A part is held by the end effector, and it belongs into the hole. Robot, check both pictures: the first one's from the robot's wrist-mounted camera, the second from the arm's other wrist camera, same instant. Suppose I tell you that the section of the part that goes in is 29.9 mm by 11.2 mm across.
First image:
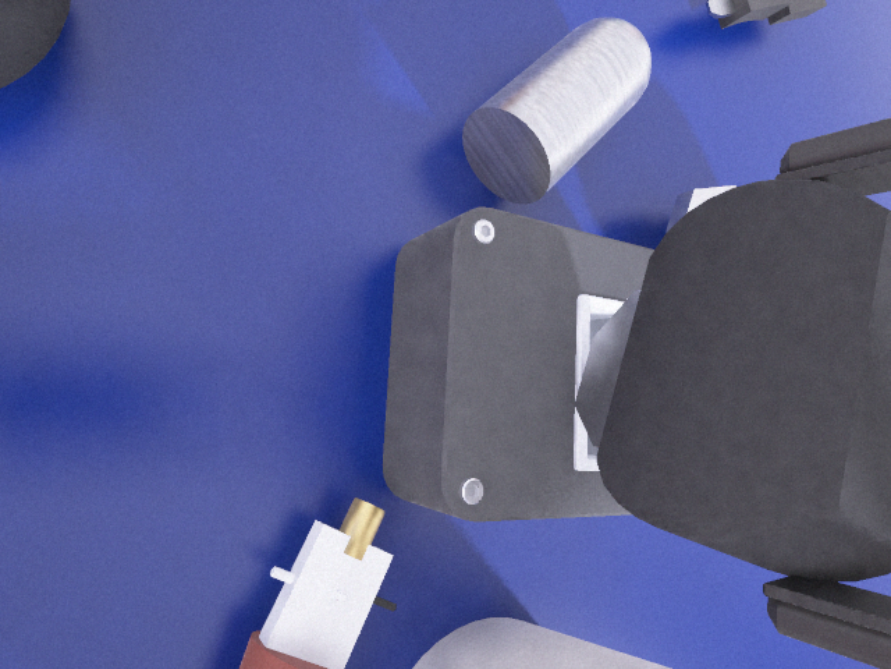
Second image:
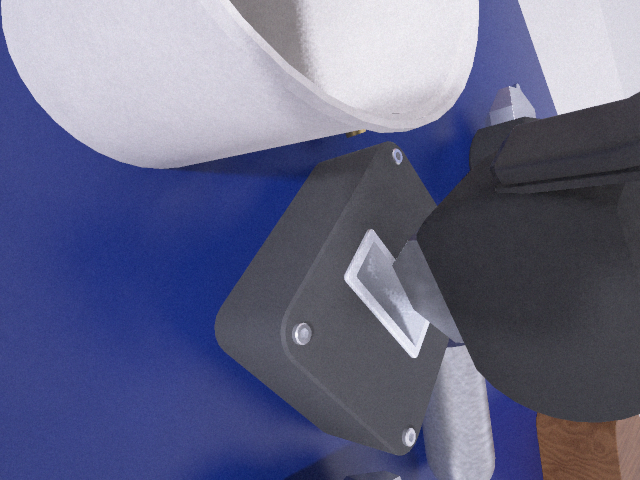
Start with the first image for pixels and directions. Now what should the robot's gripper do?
Tilt the part's rear end 3° up in the image, pivoting on its leading end. Turn it 16° counterclockwise, as seen from its rear end. Move the part 2 mm down in the image and 5 mm away from the camera. Then push it straight in.
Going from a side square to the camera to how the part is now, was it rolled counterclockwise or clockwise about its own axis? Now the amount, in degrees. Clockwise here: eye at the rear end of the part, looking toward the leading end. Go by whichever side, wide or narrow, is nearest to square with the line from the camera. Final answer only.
Clockwise, 20°
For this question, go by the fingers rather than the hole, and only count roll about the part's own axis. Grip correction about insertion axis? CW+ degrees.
-16°
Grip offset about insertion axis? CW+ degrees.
+16°
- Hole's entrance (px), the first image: (609,383)
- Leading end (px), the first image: (593,375)
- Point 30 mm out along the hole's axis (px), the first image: (745,379)
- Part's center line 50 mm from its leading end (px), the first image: (876,383)
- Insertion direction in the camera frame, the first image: [-0.50, 0.09, 0.86]
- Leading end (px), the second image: (407,282)
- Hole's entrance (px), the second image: (395,296)
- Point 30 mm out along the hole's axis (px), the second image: (513,295)
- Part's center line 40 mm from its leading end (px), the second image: (572,274)
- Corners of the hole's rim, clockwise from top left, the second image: (373,240), (428,312), (415,347), (356,276)
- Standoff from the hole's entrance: 1 mm
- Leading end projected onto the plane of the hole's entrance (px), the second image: (404,282)
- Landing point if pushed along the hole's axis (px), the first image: (589,375)
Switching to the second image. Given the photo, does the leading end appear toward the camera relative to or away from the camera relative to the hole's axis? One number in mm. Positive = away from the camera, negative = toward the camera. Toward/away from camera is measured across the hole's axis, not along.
4
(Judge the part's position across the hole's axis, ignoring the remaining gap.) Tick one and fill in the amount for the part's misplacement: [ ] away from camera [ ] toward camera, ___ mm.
Away from camera, 4 mm
